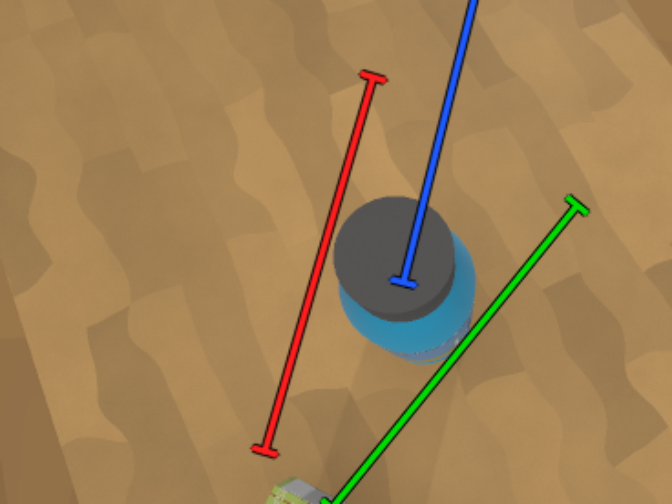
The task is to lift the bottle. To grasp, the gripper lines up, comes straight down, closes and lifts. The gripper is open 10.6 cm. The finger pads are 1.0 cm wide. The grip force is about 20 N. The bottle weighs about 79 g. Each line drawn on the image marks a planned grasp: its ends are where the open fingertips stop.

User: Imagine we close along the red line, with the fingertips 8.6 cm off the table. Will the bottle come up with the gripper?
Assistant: No.
